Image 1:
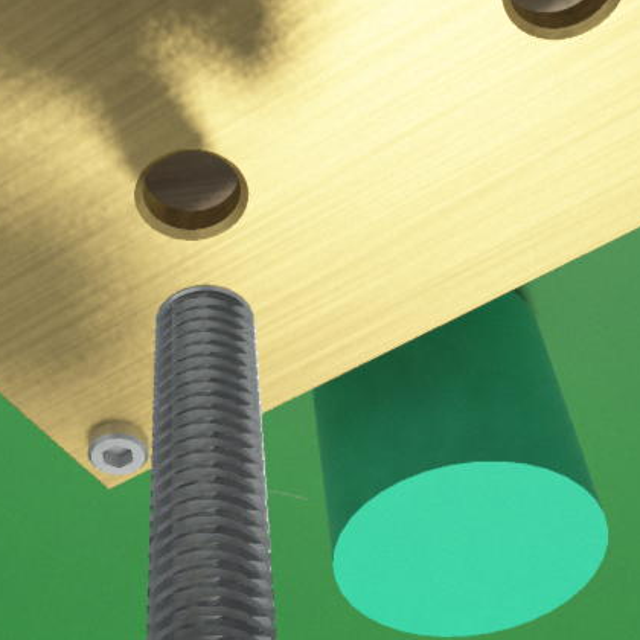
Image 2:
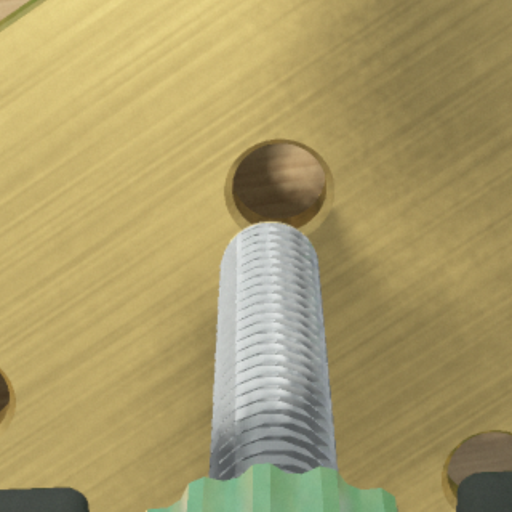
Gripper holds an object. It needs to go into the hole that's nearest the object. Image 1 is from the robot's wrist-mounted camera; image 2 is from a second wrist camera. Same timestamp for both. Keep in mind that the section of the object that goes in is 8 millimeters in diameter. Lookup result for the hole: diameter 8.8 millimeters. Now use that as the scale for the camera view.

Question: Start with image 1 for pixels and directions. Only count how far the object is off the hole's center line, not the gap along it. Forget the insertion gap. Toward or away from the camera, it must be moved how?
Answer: Toward the camera
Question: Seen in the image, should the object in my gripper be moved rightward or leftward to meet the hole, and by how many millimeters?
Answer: Leftward, 1.0 mm
